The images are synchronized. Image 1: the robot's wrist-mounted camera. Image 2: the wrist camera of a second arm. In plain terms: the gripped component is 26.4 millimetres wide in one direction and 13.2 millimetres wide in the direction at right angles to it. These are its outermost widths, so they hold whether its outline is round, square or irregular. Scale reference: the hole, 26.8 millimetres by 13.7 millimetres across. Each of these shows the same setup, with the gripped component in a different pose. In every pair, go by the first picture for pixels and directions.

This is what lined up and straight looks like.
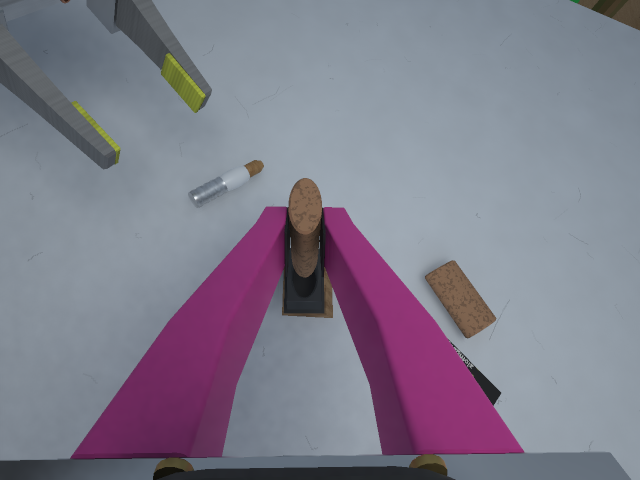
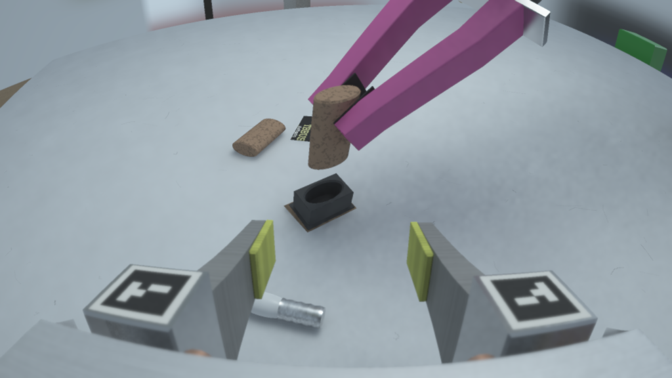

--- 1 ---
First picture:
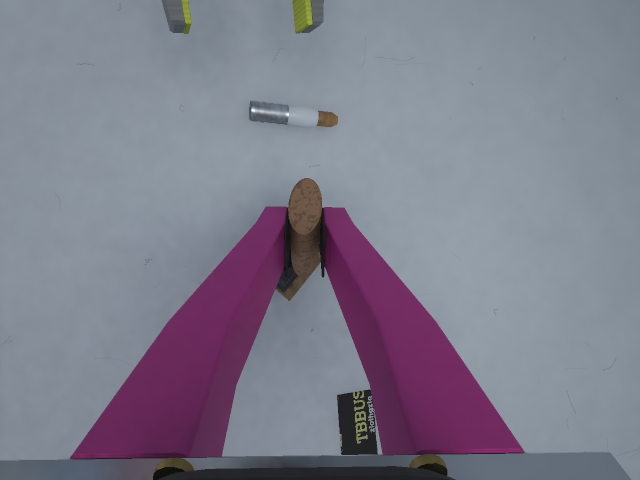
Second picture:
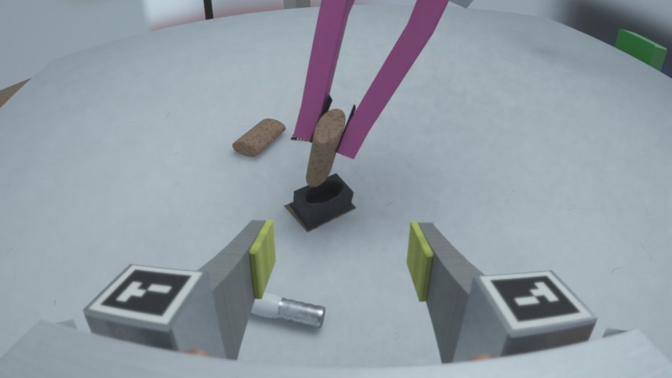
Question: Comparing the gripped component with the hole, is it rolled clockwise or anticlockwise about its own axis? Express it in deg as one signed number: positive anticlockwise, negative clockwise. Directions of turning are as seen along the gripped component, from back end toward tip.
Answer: +33.3
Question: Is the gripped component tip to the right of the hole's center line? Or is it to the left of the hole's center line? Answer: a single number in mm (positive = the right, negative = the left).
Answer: +6
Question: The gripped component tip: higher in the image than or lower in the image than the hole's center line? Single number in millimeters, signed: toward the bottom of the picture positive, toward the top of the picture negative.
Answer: +5
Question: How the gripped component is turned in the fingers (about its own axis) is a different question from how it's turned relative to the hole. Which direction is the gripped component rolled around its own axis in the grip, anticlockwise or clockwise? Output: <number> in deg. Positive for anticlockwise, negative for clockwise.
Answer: -3.8
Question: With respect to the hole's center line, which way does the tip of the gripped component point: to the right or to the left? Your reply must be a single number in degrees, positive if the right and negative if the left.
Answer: +7.0
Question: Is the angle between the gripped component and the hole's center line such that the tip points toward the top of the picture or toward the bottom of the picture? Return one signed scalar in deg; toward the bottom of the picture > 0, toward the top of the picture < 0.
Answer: +12.8
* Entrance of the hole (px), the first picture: [291, 248]

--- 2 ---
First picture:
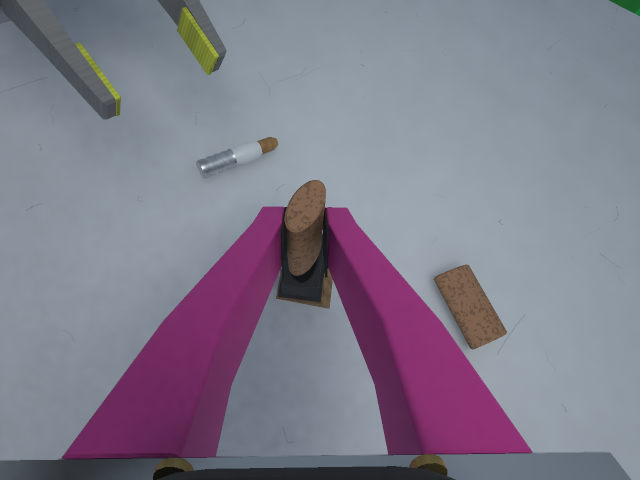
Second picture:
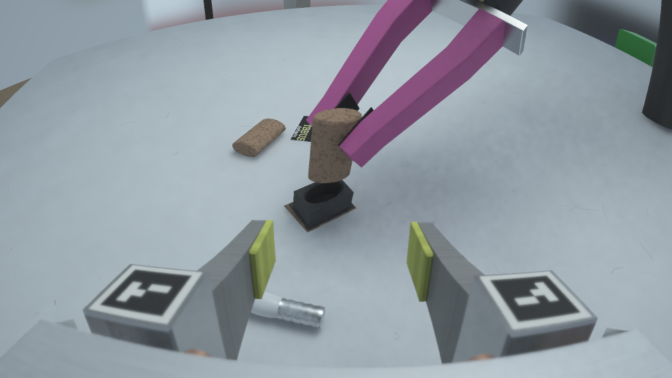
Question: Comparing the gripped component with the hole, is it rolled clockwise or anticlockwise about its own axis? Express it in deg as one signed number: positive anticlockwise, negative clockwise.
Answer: -16.8
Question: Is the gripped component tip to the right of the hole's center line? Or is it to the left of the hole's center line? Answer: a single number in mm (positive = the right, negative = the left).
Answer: +1
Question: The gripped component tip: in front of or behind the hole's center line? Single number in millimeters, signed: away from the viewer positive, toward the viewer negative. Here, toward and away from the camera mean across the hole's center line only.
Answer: -3
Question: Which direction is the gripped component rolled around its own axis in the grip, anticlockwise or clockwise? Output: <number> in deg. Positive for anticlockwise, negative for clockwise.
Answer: -24.3
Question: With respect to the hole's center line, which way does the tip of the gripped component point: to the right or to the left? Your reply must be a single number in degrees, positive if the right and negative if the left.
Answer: 0.0
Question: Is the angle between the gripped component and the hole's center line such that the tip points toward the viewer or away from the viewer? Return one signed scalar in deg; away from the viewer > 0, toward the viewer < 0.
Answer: 0.0
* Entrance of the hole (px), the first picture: [304, 257]
